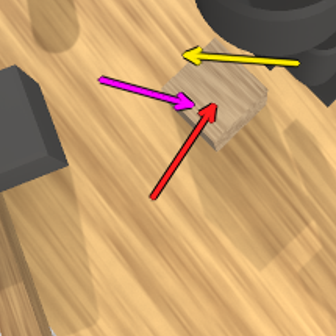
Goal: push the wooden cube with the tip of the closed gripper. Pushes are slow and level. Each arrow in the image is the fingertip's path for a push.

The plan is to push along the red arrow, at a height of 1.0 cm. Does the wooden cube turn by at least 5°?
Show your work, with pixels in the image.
The push goes from [153, 197] to [213, 106].
In the image, it goes mostly up.
The center of mass is at [216, 96].
The push's line passes through the center of mass.
Pushing up, through the center of mass, slides it with almost no turn.
Answer: No
